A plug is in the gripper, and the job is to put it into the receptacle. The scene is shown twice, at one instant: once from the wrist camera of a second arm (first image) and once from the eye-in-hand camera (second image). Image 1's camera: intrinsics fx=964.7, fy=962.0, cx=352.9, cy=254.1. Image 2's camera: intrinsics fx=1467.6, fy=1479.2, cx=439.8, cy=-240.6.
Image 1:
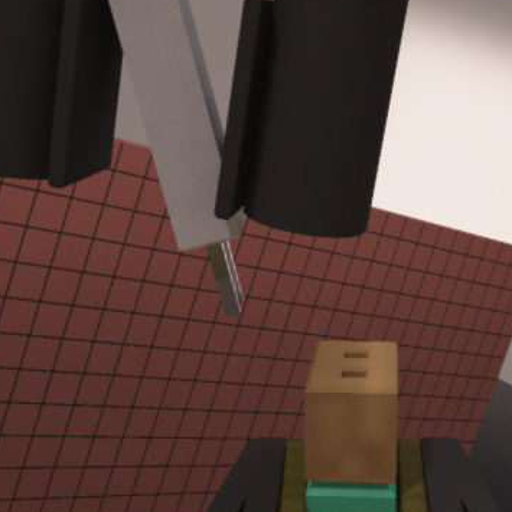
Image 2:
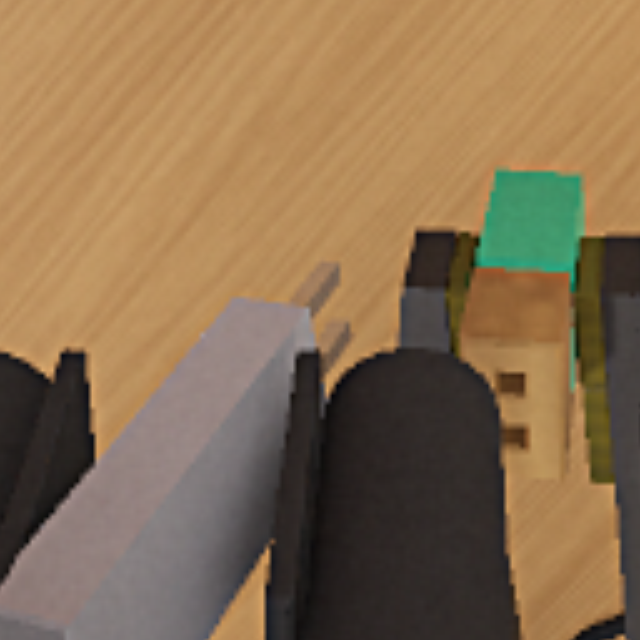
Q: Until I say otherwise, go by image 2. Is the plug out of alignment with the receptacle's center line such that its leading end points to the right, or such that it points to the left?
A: Right

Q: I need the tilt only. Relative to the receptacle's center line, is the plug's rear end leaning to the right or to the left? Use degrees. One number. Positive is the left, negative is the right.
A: 13

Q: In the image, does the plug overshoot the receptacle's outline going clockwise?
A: No.

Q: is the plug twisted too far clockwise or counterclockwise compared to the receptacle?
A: counterclockwise

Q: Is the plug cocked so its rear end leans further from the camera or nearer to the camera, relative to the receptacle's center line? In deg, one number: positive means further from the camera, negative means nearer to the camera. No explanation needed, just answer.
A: 3

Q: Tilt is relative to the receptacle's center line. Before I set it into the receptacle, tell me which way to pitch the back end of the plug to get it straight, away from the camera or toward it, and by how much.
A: Toward the camera by 3°

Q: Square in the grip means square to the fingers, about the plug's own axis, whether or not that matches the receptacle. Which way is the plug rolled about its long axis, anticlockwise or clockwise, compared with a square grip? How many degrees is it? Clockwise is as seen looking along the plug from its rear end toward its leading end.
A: 9° anticlockwise

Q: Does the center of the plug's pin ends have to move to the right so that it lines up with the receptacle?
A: Yes

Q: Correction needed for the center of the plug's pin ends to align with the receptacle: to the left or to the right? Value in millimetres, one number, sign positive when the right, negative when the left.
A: 15

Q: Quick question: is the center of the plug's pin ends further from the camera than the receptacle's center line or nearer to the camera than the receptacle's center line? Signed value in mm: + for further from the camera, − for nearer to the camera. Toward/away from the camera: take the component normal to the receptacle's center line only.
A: -7
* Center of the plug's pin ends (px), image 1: (234, 306)
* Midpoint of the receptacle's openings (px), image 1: (354, 362)
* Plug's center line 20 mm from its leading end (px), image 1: (183, 117)
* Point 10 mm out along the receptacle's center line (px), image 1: (354, 257)
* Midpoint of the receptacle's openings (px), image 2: (512, 412)
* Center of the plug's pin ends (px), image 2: (336, 299)
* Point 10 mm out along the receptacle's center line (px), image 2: (495, 515)
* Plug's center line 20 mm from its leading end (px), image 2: (194, 492)
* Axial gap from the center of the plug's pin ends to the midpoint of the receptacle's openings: 2 mm
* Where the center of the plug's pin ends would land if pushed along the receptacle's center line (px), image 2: (342, 283)
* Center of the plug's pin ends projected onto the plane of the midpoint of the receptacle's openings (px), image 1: (235, 324)
